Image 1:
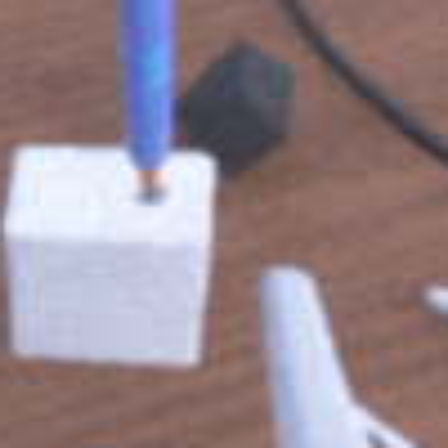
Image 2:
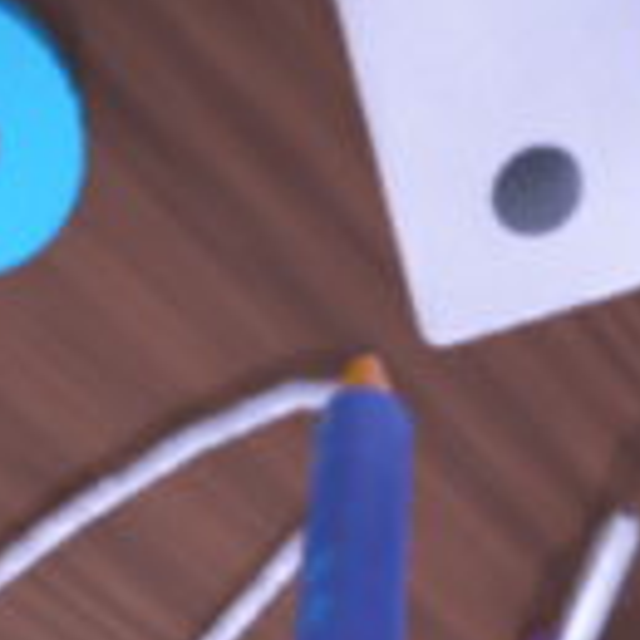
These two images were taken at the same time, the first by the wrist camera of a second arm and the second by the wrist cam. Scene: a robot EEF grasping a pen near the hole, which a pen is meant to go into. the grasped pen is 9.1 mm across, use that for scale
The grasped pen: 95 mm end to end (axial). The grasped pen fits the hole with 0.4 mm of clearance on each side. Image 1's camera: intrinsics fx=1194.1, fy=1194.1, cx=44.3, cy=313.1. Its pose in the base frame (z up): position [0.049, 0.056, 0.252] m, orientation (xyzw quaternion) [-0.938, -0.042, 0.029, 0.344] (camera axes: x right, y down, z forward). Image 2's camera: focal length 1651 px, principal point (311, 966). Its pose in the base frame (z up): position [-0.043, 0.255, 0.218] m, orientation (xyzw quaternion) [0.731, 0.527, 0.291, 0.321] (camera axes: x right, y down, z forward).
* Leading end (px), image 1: (149, 196)
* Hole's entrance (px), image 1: (149, 192)
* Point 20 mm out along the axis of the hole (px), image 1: (152, 129)
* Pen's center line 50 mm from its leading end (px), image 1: (145, 29)
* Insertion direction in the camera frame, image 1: [0.03, 0.65, 0.76]
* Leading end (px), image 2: (367, 347)
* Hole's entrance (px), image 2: (537, 191)
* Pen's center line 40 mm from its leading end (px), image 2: (350, 598)
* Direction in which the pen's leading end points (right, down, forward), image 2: [0.06, -0.77, 0.63]
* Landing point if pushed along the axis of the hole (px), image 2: (348, 254)
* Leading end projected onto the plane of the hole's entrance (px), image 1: (146, 253)
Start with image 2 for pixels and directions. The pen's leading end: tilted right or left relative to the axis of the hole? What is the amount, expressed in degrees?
Right, 8°
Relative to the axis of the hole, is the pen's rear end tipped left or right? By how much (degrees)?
Left, 8°
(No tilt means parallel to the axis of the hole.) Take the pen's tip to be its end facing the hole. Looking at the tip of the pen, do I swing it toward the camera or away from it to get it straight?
Toward
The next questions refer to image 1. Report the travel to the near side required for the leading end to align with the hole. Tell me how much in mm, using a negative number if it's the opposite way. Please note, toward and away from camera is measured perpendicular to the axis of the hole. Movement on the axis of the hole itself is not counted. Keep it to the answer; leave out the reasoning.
-20.7
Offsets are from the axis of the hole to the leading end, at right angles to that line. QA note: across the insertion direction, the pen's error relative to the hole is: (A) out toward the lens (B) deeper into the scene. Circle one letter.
A
